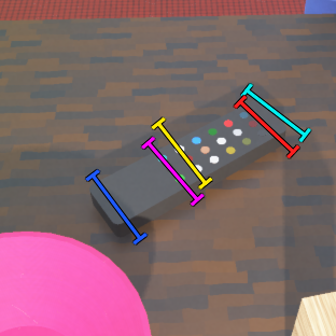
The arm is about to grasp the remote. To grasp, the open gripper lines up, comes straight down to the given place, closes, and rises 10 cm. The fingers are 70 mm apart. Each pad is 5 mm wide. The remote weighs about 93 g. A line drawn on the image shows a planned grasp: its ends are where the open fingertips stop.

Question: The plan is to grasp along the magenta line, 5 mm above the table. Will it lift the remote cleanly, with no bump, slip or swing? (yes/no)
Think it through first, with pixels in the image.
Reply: Open fingertips: (148, 142) and (197, 199)
Way in: clear.
The fingers overlap it by 13 mm from their tips.
Width at the pads: 42 mm
Once gripped, the pads press on it head-on.
Weight: about 93 g
Center of mass: (192, 163), 16 mm horizontally from the middle of where it's gripped
The pads can hold that.
Answer: yes
